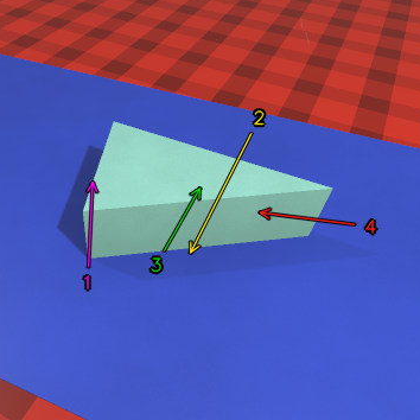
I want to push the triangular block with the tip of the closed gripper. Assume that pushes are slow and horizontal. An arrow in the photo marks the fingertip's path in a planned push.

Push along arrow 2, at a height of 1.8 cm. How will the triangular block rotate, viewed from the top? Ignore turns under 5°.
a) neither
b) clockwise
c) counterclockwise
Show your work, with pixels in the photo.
The push goes from [251, 133] to [190, 252].
In the photo, it goes mostly down.
The center of mass is at [171, 195]. Projected to the push's height, it's at [172, 190].
The push's line passes right of the center of mass.
Pushing down, right of the center of mass, turns it clockwise.
Answer: b
